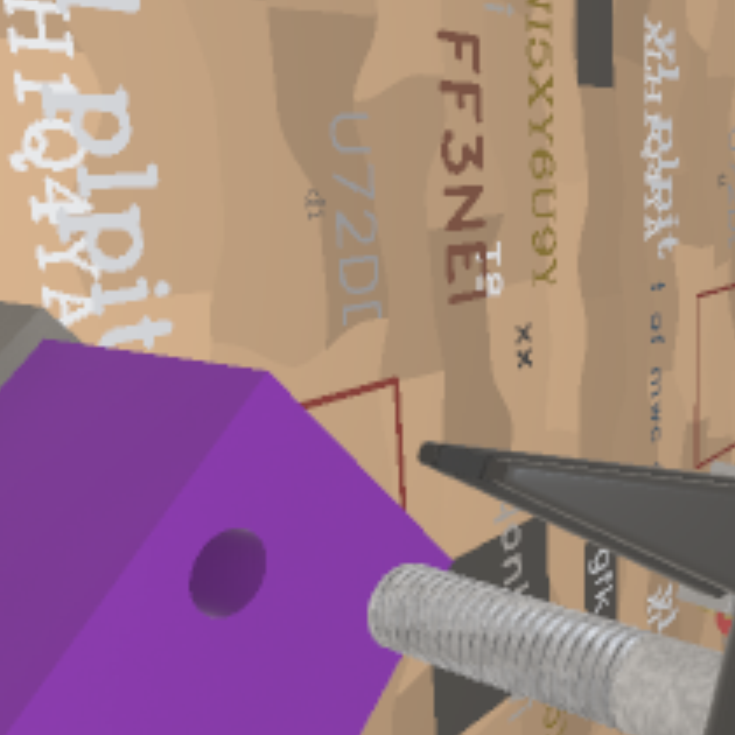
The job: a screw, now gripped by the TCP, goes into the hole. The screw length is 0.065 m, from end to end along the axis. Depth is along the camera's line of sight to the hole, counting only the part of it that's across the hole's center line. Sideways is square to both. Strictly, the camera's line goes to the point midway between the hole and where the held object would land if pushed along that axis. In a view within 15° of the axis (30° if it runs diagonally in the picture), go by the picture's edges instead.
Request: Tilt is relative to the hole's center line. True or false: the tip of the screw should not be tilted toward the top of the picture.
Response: True

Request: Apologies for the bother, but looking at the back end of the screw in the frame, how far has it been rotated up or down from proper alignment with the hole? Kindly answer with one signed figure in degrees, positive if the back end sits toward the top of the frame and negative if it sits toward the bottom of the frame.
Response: -3.0°

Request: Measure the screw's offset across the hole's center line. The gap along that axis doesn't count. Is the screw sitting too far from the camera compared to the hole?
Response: Yes

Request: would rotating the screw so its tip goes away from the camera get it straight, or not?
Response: no

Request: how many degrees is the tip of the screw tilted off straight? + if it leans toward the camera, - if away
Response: -7.7°

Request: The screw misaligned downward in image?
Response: No

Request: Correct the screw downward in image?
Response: Yes
